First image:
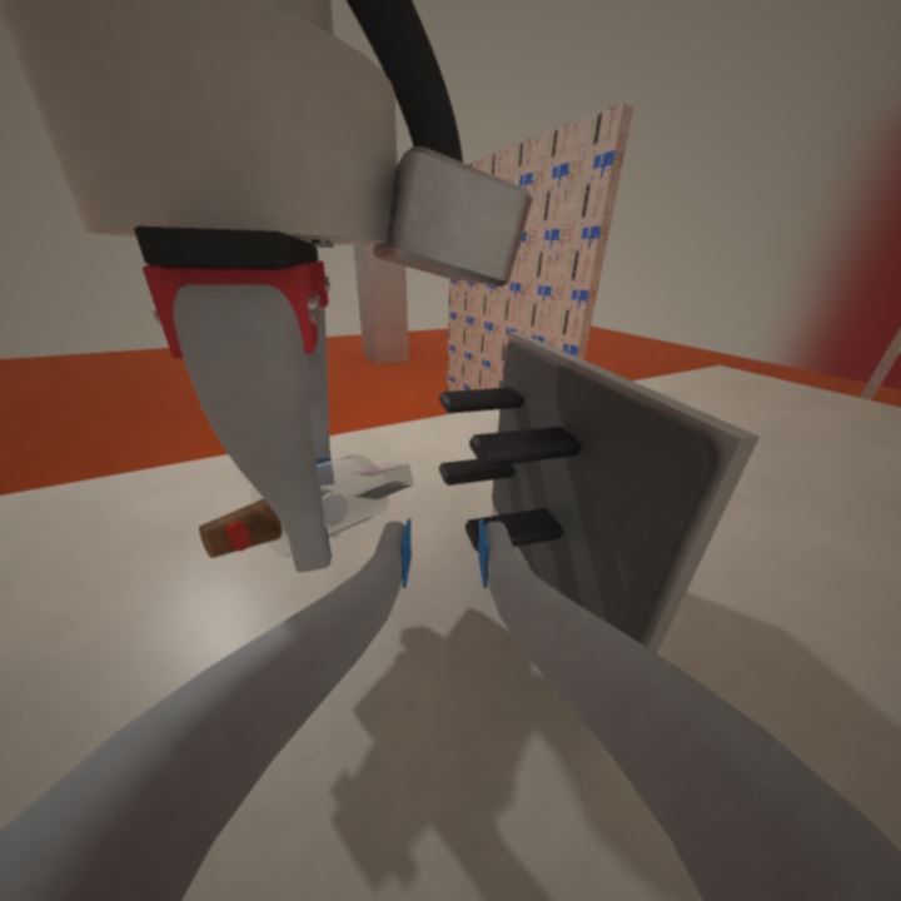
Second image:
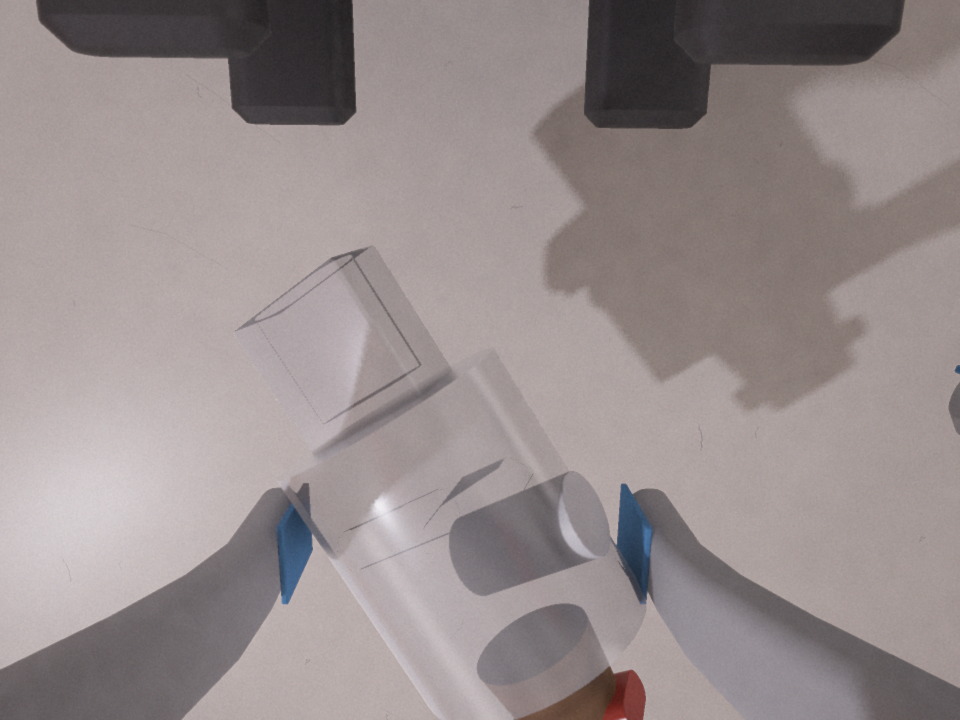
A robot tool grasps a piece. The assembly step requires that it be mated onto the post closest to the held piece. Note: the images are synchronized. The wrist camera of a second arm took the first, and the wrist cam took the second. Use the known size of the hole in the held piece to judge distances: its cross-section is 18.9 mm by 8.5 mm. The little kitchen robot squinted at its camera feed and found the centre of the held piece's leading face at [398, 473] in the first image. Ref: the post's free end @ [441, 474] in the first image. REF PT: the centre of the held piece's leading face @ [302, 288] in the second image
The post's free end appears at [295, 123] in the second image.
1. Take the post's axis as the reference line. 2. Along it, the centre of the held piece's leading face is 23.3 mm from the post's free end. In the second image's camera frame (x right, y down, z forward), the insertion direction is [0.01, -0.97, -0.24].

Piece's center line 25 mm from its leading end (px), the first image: [356, 488]
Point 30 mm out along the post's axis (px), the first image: [385, 481]
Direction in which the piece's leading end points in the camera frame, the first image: [0.67, -0.23, 0.70]
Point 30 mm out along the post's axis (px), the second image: [307, 328]
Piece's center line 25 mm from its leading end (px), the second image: [394, 431]
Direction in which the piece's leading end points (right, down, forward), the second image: [-0.53, -0.85, -0.09]
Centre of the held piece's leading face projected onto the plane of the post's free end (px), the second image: [293, 119]
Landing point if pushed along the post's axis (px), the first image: [442, 468]

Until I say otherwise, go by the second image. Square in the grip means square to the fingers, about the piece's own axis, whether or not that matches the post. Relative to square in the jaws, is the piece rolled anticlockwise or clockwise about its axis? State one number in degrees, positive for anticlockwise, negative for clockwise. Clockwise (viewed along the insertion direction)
25

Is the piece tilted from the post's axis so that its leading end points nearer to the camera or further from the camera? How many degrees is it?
16 deg further

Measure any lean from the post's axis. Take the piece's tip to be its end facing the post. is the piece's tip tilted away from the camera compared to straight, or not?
yes

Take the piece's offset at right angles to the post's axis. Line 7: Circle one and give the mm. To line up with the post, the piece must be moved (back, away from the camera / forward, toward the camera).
Back, away from the camera, 4 mm

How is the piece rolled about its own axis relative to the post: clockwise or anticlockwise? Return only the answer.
Anticlockwise

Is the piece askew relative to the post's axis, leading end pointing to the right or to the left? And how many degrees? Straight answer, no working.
29 deg left

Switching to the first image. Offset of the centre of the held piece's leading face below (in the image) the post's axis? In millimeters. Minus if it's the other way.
-3

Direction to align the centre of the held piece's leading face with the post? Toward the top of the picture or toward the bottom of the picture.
Down
